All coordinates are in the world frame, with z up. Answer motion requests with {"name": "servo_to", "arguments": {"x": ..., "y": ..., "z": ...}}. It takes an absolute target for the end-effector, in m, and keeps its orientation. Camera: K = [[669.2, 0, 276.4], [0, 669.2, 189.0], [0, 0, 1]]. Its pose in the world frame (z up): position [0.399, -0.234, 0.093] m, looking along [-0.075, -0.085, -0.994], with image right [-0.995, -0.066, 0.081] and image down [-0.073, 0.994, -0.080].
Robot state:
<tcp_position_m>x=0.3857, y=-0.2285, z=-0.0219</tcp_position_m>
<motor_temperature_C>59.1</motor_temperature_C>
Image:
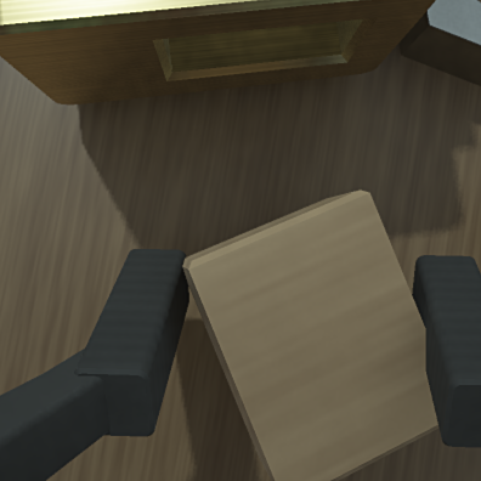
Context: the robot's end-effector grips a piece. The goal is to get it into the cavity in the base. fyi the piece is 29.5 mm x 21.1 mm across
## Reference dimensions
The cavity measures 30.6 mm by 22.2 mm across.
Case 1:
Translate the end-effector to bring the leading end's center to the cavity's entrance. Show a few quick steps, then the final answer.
Now at x=0.3857, y=-0.2285, z=-0.0219
Move by x=0.0028, y=-0.0281, z=0.0016
x: 0.3857 + 0.0028 = 0.3885
y: -0.2285 - 0.0281 = -0.2566
z: -0.0219 + 0.0016 = -0.0203
So: {"name": "servo_to", "arguments": {"x": 0.3885, "y": -0.2566, "z": -0.0203}}
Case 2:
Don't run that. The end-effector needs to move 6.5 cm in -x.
{"name": "servo_to", "arguments": {"x": 0.3207, "y": -0.2285, "z": -0.0219}}
